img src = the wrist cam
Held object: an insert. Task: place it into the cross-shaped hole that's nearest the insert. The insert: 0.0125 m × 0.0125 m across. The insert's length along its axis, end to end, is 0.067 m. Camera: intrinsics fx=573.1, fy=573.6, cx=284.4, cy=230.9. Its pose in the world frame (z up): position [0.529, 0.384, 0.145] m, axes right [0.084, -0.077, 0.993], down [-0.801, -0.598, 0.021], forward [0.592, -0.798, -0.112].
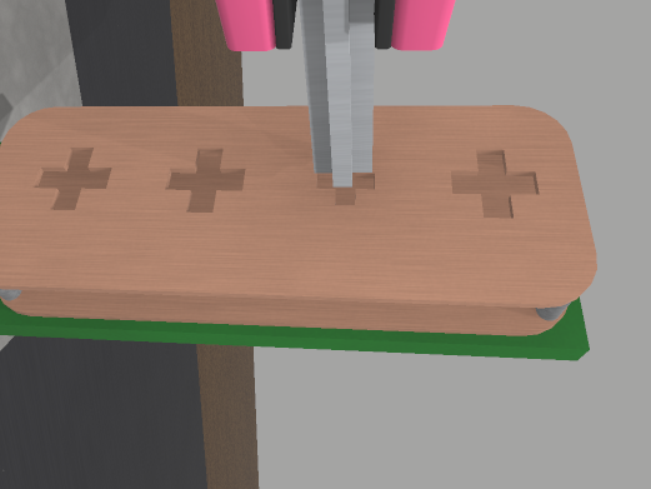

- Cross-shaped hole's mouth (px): (345, 180)
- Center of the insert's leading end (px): (343, 168)
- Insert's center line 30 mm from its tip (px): (339, 47)
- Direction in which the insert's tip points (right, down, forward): [0.10, 0.64, 0.76]
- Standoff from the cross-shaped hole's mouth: 2.4 mm
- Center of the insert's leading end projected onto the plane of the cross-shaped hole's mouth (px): (343, 175)
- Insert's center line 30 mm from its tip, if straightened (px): (343, 65)
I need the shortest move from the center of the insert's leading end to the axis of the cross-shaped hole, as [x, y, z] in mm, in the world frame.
[-1.6, -0.2, 0.6]
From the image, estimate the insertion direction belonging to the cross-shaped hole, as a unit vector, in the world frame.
[0.11, -0.99, 0.00]
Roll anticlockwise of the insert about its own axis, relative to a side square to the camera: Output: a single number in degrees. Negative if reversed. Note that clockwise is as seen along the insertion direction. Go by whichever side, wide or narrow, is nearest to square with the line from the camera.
-2.6
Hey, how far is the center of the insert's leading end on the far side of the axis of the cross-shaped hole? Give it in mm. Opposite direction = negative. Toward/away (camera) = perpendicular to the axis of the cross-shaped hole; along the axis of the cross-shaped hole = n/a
+1.6
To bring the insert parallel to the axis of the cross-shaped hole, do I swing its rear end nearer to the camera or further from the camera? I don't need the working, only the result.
Nearer
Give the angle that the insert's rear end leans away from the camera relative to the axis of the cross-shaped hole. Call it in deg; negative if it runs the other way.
+9.8
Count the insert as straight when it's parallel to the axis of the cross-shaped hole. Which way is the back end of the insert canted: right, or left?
It's canted left.
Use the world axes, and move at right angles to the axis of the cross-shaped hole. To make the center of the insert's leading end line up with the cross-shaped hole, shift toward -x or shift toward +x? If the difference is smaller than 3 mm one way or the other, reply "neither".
neither
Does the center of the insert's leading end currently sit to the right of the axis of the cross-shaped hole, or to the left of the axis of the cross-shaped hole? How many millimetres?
Left, 0.5 mm
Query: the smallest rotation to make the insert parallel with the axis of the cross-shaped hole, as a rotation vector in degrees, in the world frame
[2, 0, 10]
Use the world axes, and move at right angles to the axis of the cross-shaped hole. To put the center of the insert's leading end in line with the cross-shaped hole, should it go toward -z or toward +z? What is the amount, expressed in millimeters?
+z, 0.6 mm
